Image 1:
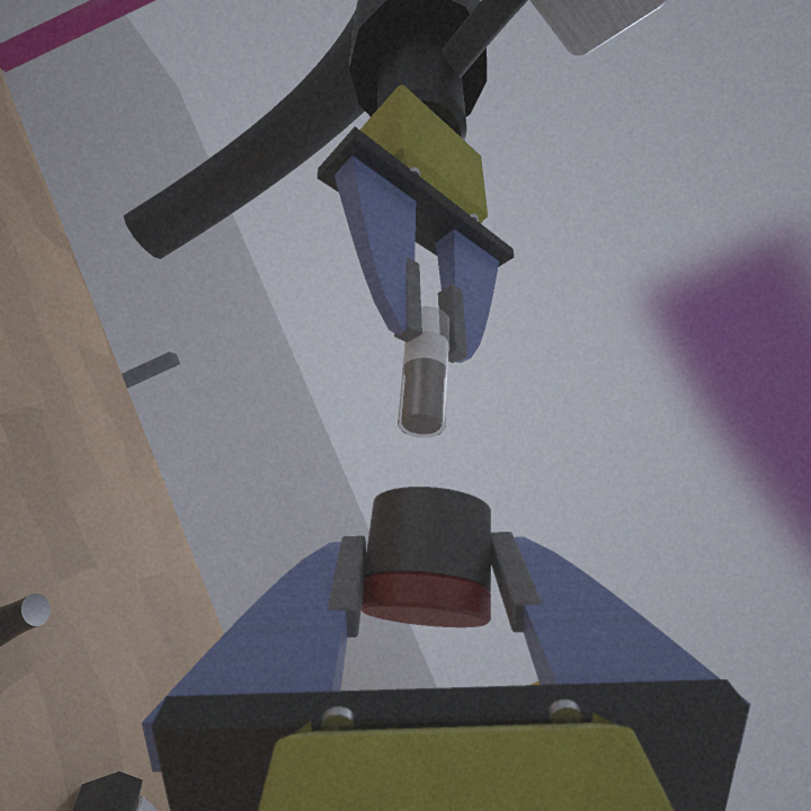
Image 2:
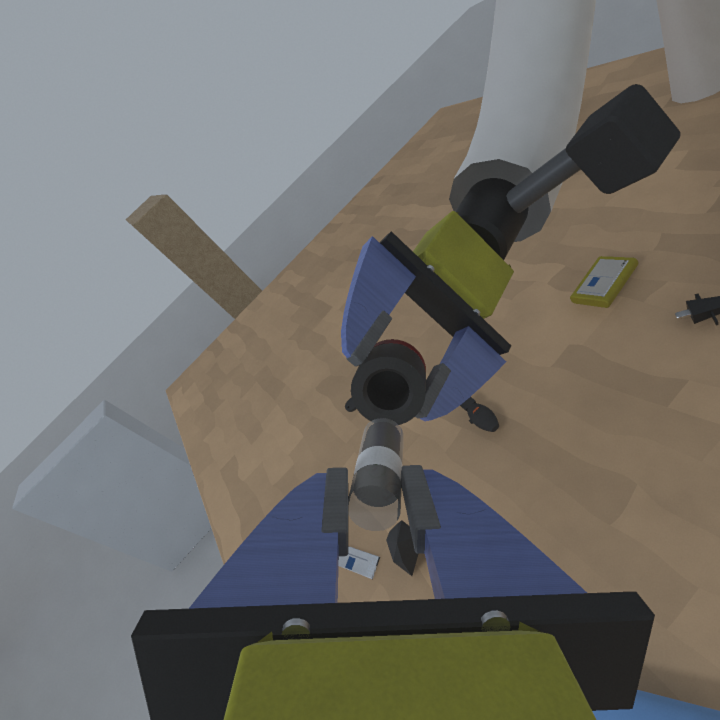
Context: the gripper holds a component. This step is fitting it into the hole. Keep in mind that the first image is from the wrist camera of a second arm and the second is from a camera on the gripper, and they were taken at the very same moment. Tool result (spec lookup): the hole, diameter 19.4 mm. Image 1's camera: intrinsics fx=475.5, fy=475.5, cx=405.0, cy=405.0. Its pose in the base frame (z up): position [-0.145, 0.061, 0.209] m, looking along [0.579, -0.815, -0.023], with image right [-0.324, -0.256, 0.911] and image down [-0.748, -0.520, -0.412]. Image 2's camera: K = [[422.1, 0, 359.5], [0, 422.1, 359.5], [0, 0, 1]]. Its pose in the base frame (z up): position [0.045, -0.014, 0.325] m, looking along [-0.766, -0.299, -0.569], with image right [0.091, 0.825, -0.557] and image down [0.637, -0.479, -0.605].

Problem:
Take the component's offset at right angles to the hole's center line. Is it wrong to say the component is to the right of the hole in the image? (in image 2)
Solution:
No
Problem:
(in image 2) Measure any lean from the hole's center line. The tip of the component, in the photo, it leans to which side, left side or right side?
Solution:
left
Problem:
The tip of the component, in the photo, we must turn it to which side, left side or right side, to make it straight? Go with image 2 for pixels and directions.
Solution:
right
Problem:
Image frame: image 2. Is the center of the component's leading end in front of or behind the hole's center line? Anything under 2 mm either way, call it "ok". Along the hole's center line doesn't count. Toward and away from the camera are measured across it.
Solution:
behind
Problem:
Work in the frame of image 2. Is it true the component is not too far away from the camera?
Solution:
No
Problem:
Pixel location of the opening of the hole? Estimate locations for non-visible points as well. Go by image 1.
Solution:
(431, 508)
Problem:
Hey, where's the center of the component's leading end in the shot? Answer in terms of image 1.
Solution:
(421, 428)
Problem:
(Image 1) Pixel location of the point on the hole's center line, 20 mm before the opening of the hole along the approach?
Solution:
(435, 446)
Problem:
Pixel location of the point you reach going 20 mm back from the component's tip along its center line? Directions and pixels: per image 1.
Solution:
(424, 376)
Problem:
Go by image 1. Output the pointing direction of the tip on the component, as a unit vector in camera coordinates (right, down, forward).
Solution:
[-0.07, 0.87, -0.49]
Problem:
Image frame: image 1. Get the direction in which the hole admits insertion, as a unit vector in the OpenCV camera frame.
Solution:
[-0.09, 0.85, -0.51]
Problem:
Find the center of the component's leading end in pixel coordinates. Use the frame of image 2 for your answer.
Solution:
(383, 435)
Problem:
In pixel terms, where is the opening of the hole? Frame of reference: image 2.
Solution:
(387, 392)
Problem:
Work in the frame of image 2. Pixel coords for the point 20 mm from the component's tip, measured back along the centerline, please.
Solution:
(379, 462)
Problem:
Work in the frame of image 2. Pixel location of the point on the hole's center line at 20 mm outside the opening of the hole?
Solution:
(383, 411)
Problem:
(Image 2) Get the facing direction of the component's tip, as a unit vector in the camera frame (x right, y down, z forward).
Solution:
[0.12, -0.31, 0.94]
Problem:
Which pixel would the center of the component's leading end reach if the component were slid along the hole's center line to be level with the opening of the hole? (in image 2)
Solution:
(389, 405)
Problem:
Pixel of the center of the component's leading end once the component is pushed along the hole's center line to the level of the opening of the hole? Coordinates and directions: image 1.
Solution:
(414, 511)
